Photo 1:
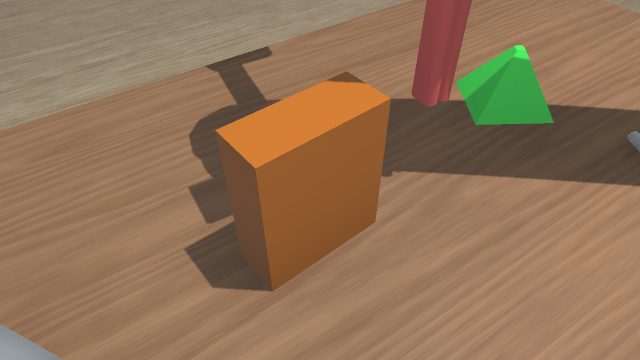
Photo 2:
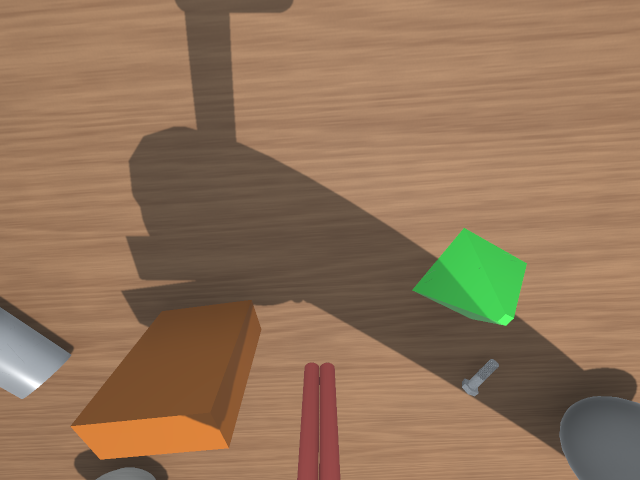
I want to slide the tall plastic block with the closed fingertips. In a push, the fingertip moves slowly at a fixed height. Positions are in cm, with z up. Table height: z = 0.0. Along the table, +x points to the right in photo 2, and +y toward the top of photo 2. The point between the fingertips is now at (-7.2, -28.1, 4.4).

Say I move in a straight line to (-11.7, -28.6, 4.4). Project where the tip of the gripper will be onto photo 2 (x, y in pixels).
(220, 378)

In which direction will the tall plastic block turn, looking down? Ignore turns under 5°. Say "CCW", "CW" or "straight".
straight
